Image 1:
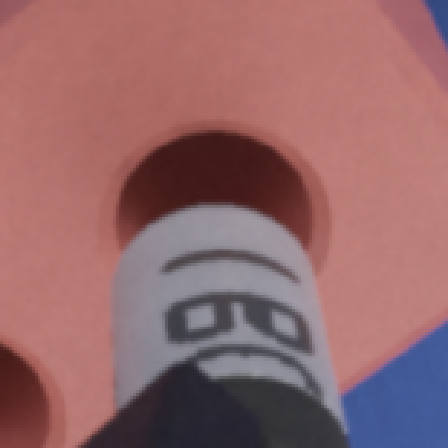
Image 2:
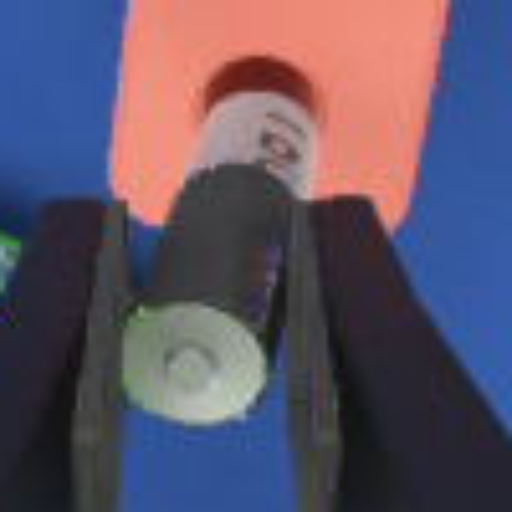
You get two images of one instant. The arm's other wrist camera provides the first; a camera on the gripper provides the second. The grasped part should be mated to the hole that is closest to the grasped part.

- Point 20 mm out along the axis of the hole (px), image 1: [230, 354]
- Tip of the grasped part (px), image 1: [212, 293]

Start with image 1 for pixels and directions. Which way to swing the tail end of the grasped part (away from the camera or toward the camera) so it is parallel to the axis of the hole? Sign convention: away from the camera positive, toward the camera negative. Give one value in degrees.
-6

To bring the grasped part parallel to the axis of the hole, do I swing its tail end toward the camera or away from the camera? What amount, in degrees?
6° toward

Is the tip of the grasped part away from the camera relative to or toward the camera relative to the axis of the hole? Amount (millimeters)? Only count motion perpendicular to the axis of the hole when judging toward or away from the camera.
0.3 mm away
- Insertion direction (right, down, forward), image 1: [-0.13, -0.45, 0.88]
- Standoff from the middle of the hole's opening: 10.0 mm
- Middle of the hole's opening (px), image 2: [259, 113]
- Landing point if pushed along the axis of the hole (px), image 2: [261, 107]
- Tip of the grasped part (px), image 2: [259, 144]
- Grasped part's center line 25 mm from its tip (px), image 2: [230, 240]

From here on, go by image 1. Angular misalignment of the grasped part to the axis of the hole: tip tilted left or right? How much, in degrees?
0°

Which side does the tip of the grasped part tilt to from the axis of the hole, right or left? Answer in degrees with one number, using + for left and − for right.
0
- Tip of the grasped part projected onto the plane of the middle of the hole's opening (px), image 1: [206, 235]
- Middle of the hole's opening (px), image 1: [215, 230]
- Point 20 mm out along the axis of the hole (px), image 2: [254, 190]
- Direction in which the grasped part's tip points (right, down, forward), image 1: [-0.15, -0.55, 0.82]
